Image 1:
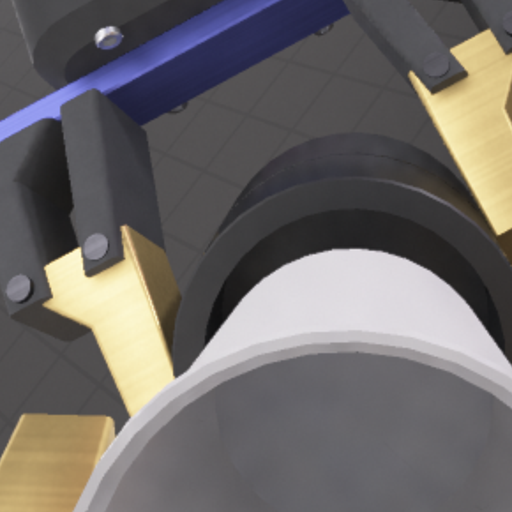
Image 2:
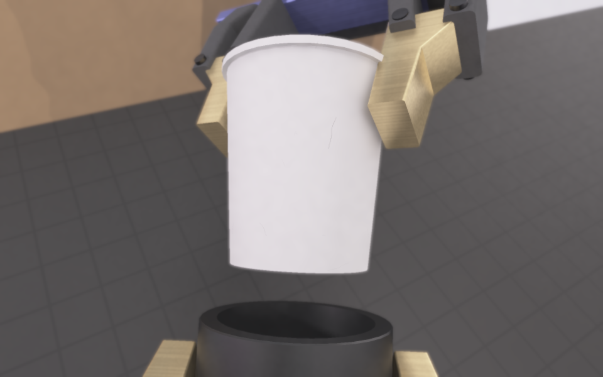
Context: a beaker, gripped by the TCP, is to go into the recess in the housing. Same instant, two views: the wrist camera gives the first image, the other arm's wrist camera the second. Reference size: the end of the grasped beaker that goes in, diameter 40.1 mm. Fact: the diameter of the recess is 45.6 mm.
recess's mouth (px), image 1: [353, 359]
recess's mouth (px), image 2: [296, 317]
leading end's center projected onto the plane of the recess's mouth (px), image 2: [296, 317]
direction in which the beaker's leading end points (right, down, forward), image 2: [-0.05, 0.99, -0.10]
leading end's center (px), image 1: [353, 394]
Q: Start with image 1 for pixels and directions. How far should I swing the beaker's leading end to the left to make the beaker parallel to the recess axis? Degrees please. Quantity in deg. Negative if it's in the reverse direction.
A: 0
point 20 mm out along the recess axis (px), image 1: [353, 407]
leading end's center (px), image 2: [298, 265]
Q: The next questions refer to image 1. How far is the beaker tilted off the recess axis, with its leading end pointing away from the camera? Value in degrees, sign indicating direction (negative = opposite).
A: 0
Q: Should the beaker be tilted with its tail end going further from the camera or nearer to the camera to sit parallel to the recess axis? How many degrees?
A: 0°
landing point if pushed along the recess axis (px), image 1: [353, 359]
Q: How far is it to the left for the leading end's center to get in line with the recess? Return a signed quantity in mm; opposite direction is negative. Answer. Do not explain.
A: 0.0
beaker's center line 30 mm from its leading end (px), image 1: [351, 488]
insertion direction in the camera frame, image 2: [-0.05, 0.99, -0.10]
